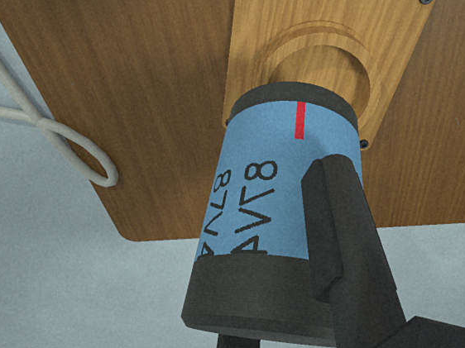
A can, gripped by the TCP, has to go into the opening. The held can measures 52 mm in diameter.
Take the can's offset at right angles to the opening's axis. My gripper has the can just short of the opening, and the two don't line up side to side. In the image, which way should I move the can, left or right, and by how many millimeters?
Right, 13 mm
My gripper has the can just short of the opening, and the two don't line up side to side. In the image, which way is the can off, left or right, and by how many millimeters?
Left, 13 mm
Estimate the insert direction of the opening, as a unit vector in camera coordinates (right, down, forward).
[0.00, -0.55, 0.84]
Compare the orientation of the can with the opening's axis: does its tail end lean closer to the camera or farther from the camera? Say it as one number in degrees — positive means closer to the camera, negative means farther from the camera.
-19
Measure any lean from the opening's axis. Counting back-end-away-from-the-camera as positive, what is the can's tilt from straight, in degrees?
19 degrees
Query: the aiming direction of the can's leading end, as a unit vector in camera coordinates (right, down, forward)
[0.10, -0.80, 0.59]
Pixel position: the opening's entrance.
(317, 96)
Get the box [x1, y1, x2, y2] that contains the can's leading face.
[235, 81, 352, 154]
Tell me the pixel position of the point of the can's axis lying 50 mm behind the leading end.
(282, 246)
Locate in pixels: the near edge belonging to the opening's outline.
(309, 46)
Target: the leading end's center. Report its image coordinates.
(292, 123)
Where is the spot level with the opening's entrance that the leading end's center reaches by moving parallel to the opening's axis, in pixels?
(289, 87)
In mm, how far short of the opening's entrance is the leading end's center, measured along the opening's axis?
35 mm
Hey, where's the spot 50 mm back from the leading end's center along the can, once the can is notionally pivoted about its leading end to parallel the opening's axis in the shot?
(301, 218)
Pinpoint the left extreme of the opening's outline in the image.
(267, 106)
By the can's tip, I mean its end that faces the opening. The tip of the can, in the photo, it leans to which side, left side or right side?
right
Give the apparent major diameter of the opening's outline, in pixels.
106 px
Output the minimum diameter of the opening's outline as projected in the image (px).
93 px
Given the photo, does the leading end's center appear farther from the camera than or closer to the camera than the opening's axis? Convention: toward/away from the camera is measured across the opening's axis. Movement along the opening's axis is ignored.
closer
